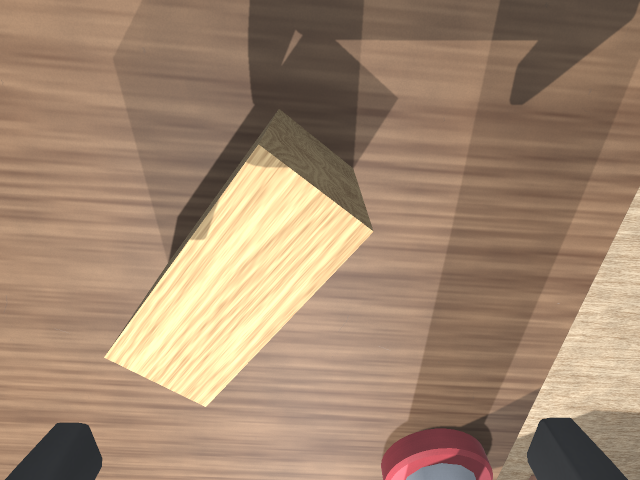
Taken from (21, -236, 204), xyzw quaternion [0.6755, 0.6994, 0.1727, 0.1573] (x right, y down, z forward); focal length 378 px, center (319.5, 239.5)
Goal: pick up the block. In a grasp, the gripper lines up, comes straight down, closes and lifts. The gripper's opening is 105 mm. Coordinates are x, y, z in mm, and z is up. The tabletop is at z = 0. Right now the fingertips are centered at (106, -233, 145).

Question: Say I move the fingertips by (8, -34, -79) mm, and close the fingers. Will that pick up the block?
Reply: Yes.

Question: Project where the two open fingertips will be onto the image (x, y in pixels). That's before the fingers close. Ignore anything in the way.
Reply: (114, 282) and (356, 280)

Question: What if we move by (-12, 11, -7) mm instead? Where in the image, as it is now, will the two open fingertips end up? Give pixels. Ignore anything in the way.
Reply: (146, 382) and (576, 378)

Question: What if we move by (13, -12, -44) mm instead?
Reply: (133, 352) and (427, 350)
